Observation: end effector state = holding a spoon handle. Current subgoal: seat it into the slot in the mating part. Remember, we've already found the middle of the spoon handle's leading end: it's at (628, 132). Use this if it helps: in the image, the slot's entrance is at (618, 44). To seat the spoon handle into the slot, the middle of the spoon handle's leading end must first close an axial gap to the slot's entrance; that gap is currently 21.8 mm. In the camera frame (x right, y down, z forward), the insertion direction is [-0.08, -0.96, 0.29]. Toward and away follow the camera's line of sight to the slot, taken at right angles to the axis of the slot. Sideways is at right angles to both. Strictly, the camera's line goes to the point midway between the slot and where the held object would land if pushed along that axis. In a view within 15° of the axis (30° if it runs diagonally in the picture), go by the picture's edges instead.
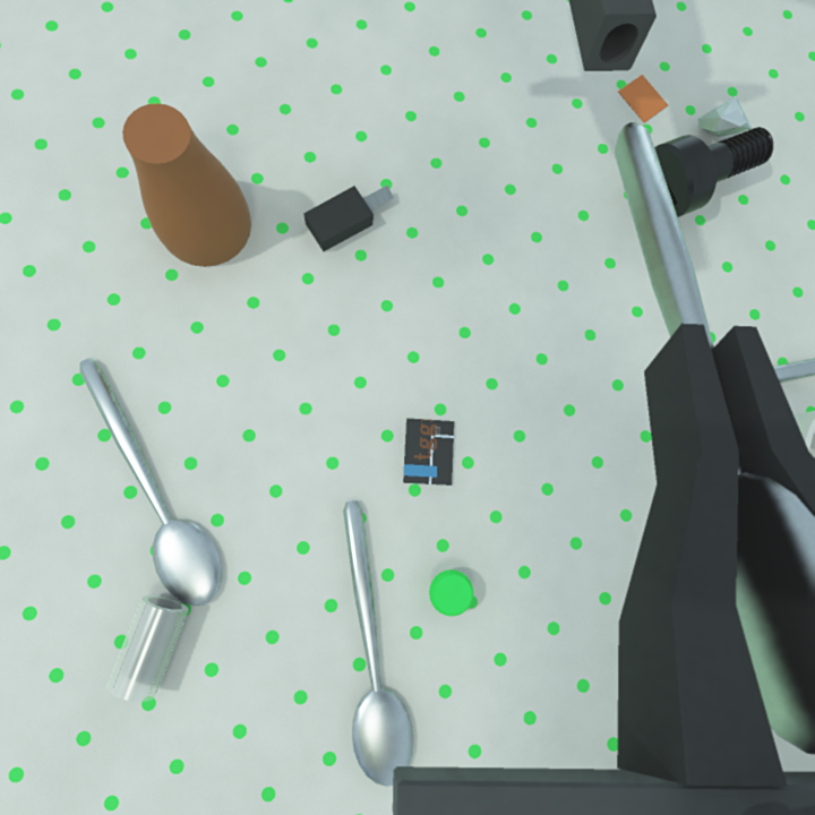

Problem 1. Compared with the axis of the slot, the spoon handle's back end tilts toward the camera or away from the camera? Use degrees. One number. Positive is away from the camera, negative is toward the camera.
-8

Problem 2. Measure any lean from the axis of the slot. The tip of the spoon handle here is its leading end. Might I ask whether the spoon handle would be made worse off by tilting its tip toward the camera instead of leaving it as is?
No

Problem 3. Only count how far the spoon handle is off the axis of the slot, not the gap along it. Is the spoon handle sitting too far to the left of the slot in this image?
Yes

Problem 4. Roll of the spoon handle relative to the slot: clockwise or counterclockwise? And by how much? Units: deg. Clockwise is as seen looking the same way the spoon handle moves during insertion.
clockwise, 11°

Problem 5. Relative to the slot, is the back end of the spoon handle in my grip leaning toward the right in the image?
Yes

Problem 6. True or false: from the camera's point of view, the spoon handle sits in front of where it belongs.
False

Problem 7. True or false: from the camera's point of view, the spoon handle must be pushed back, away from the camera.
False

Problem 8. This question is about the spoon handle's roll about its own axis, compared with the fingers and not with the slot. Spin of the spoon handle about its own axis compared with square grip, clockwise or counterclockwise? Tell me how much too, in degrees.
clockwise, 11°

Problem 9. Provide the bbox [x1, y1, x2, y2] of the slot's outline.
[599, 23, 638, 62]

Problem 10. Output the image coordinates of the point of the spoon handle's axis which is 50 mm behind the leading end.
(681, 305)

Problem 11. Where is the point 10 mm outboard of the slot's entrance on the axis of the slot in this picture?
(626, 76)

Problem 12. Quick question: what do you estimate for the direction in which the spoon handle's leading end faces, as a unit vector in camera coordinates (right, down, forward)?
[-0.05, -0.91, 0.42]

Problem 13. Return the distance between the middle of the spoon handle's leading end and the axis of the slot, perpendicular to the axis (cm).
0.45 cm
